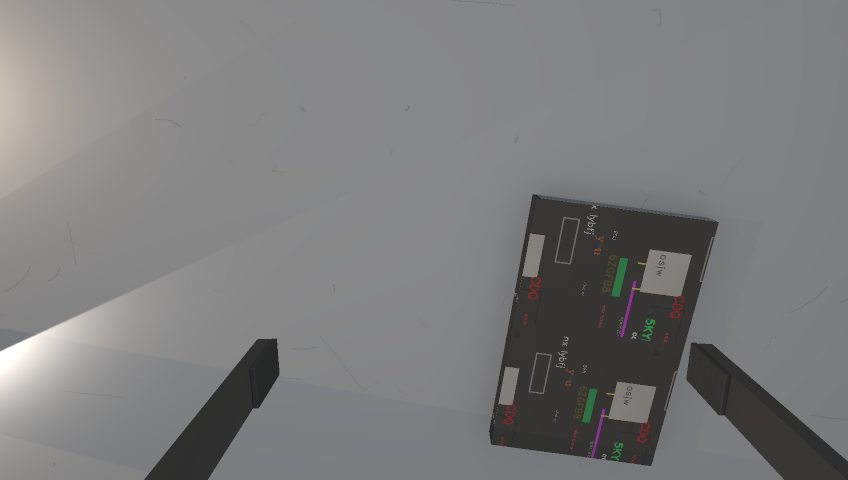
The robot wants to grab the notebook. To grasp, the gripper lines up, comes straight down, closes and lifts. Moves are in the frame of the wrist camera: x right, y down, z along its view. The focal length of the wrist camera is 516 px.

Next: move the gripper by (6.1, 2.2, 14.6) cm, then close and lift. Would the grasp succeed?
No

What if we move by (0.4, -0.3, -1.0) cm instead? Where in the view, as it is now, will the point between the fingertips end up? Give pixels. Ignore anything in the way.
(503, 356)

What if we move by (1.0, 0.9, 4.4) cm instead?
(497, 355)

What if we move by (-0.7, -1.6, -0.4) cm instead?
(454, 298)

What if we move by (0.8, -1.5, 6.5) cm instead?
(482, 280)

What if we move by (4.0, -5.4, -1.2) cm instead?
(661, 135)

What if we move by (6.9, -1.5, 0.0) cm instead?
(755, 298)

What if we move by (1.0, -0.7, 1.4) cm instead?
(509, 320)

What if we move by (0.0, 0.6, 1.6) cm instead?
(474, 367)
